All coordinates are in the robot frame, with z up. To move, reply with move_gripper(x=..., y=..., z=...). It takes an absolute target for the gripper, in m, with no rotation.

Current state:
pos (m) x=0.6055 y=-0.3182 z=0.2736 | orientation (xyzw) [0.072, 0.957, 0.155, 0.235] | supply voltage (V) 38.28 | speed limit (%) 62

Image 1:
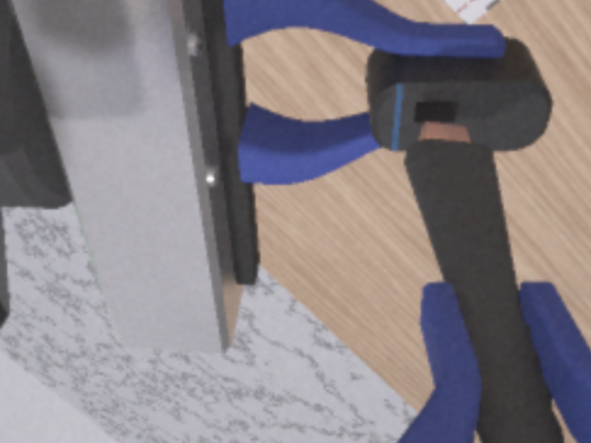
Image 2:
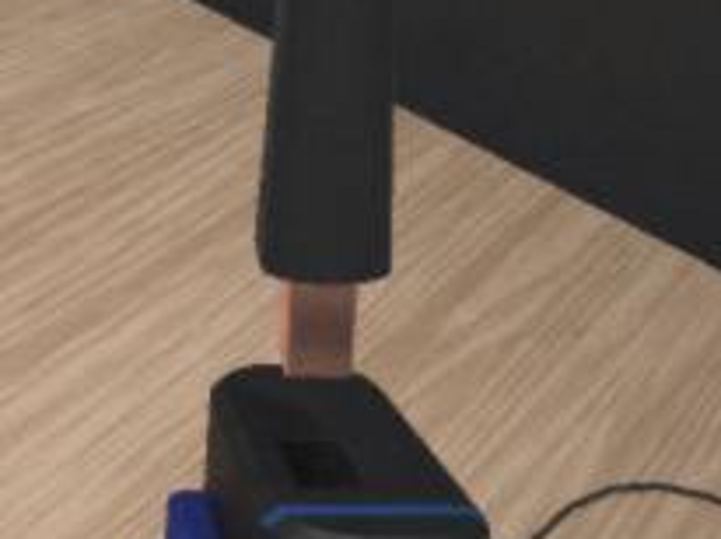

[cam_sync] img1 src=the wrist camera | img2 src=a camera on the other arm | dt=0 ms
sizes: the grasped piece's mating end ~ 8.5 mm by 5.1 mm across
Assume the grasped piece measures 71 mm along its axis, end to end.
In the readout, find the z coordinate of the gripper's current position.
0.2736

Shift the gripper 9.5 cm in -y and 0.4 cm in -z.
move_gripper(x=0.6055, y=-0.4132, z=0.2696)
